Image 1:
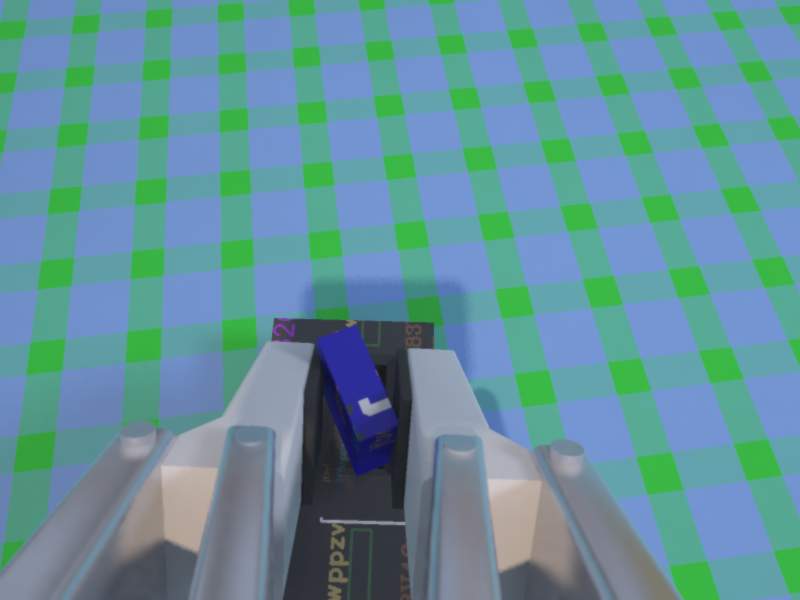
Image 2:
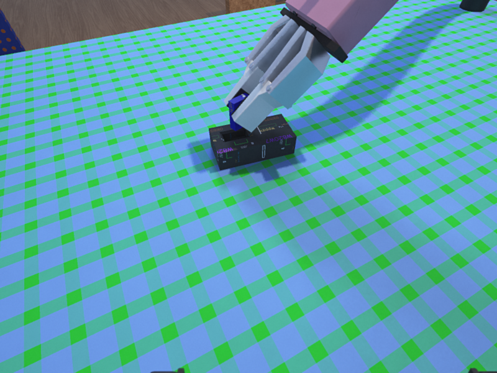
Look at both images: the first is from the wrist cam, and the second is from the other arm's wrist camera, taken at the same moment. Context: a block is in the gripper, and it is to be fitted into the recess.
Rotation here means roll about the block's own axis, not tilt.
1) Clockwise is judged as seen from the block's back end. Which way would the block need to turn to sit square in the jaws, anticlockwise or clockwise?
Clockwise
